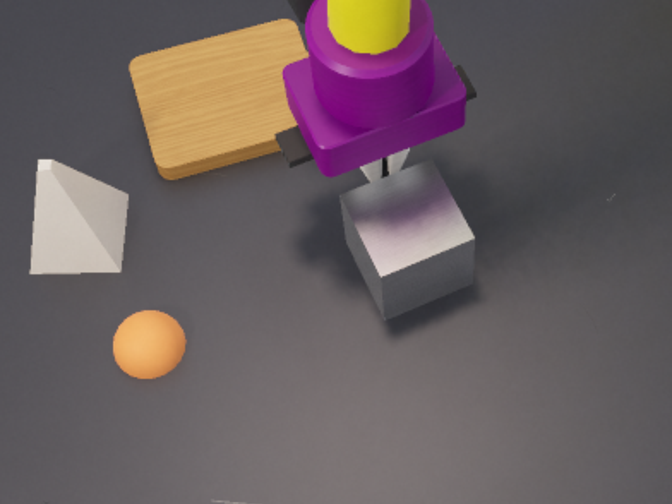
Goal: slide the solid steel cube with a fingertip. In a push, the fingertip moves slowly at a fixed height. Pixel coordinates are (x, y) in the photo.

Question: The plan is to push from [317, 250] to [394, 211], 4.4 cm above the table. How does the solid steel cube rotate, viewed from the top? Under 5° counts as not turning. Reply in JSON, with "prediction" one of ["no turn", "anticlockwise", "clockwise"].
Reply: {"prediction": "clockwise"}
